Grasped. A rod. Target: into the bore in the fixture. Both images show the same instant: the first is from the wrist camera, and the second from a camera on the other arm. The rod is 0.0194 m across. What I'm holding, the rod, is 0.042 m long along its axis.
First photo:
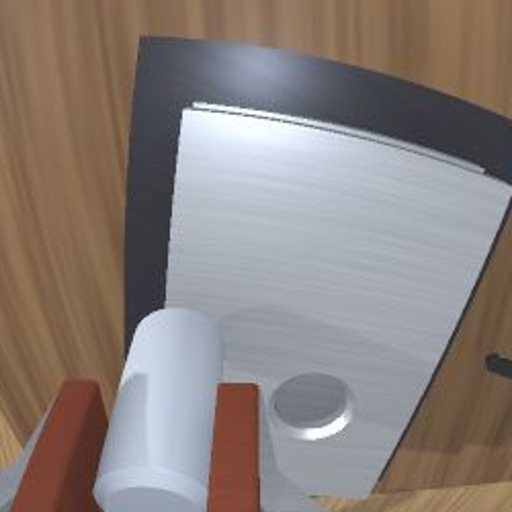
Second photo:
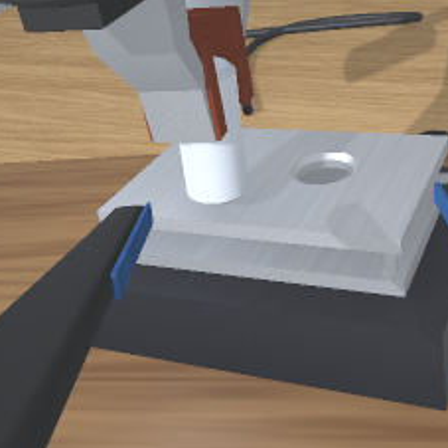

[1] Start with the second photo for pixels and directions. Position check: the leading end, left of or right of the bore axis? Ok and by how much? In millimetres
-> Left, 36.0 mm
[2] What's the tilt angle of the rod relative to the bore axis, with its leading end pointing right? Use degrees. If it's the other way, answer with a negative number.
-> -4
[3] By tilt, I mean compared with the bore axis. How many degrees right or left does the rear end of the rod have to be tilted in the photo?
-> 4° left.
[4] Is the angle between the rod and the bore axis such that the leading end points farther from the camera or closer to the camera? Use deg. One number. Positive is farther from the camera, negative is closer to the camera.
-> 1
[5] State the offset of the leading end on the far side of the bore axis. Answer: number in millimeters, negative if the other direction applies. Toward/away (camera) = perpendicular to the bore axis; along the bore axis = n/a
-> -20.6
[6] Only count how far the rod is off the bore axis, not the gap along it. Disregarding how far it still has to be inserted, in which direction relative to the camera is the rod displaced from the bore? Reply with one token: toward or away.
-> toward
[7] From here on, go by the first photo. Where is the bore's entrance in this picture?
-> x=311, y=408
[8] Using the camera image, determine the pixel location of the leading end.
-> x=179, y=339
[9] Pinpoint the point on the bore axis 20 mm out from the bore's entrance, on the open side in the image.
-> x=318, y=466
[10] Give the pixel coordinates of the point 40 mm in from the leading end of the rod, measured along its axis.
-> x=154, y=502
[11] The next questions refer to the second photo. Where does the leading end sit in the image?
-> x=218, y=193
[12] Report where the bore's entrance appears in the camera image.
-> x=324, y=167
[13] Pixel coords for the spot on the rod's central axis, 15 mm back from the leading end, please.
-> x=212, y=150
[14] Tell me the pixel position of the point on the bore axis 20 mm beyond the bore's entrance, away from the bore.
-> x=316, y=114
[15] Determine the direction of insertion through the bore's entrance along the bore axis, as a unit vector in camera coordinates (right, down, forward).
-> [0.13, 0.85, 0.51]
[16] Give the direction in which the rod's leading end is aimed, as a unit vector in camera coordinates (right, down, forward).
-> [0.06, 0.85, 0.52]
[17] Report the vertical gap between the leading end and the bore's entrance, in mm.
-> 8.0 mm
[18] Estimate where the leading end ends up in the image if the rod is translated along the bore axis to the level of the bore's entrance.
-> x=223, y=214
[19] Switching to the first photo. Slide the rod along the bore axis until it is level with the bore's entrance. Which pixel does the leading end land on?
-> x=184, y=319
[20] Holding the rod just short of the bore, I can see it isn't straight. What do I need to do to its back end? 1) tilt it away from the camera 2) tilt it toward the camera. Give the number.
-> 2
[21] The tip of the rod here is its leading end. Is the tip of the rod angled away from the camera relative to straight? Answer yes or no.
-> no
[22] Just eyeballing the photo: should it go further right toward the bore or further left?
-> It should go further right.
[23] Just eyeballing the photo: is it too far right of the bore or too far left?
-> It's too far left.
